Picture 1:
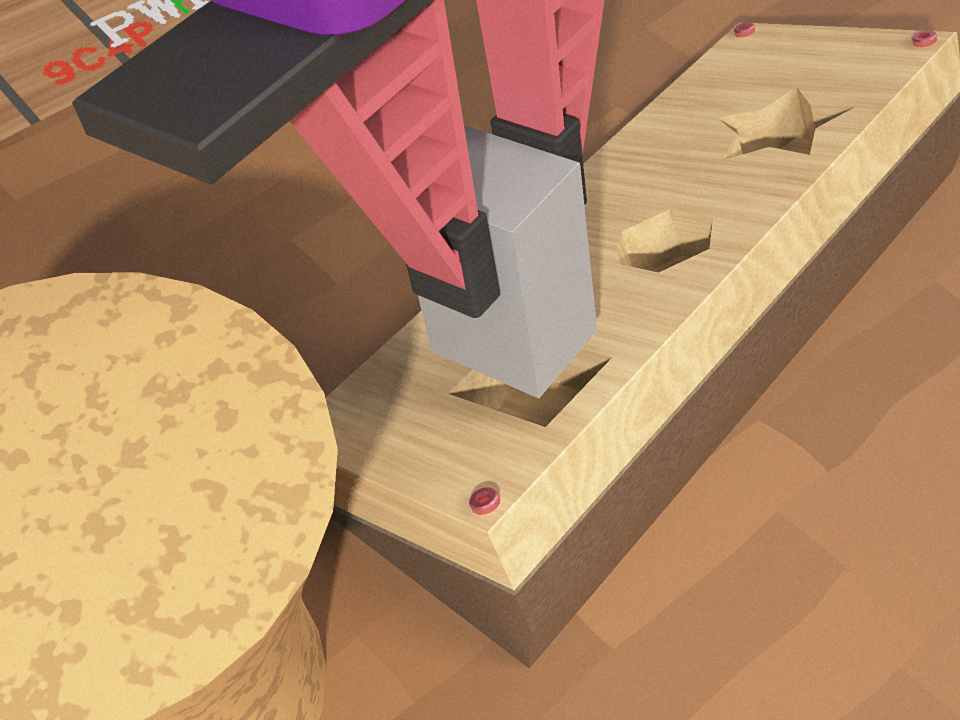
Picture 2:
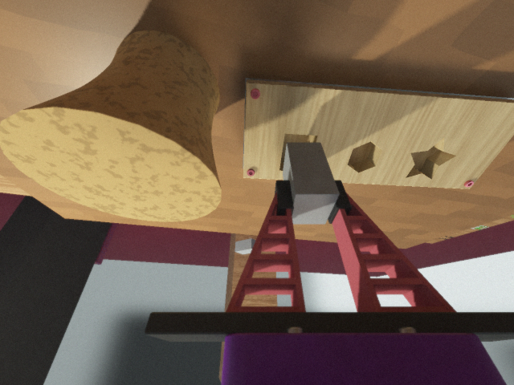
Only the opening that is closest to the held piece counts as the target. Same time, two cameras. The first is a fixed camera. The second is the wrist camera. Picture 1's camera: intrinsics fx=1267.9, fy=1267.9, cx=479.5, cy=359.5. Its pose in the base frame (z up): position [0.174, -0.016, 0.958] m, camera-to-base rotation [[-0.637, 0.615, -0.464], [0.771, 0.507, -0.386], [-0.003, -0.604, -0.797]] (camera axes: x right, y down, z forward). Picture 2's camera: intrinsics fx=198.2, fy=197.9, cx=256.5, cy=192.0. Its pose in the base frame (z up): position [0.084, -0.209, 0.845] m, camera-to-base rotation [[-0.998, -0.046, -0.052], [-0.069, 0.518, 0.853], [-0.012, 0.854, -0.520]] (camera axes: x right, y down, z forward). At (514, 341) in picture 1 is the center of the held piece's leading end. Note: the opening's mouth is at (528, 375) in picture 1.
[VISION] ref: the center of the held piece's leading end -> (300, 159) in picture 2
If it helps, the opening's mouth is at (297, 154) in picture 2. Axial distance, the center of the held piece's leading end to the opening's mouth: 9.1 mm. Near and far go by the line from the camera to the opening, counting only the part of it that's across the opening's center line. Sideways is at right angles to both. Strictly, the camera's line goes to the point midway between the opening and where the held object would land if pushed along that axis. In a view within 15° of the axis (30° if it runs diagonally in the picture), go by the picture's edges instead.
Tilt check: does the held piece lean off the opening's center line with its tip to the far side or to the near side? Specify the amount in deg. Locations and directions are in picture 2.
Near side, 12 degrees
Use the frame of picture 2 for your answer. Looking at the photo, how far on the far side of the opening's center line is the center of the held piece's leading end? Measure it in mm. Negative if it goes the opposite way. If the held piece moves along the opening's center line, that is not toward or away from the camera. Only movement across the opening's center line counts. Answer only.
-0.3
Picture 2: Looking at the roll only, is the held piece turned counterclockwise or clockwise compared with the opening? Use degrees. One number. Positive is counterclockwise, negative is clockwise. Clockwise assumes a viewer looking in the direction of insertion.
4
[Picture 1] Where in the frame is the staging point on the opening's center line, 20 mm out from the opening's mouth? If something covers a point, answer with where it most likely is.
(498, 298)
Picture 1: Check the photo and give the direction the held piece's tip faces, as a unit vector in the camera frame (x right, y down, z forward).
[0.14, 0.68, 0.72]
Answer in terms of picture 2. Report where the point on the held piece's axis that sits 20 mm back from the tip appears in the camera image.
(305, 180)
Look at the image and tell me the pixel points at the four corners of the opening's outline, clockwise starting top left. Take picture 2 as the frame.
(284, 133), (317, 135), (308, 172), (279, 170)
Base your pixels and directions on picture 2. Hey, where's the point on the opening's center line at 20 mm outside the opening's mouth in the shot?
(303, 167)
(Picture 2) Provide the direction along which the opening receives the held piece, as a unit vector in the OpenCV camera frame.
[-0.02, -0.57, 0.82]
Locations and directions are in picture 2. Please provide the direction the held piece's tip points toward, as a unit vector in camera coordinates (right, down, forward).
[0.00, -0.75, 0.66]
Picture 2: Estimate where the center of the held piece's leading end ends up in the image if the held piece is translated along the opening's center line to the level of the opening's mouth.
(297, 153)
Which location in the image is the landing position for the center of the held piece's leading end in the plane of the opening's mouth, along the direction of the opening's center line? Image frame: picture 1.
(527, 375)
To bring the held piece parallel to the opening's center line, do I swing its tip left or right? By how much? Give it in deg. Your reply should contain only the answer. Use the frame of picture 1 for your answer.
Right, 8 degrees
